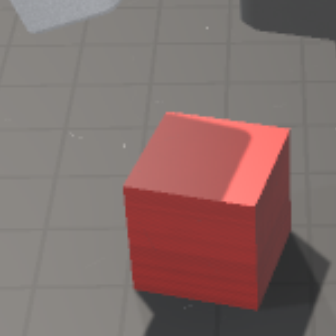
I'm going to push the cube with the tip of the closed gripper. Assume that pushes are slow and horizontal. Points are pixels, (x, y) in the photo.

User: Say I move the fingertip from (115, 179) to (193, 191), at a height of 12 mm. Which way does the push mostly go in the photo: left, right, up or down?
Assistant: right

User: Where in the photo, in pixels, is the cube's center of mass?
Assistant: (211, 209)

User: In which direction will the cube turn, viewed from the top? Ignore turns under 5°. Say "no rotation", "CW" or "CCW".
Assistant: CW
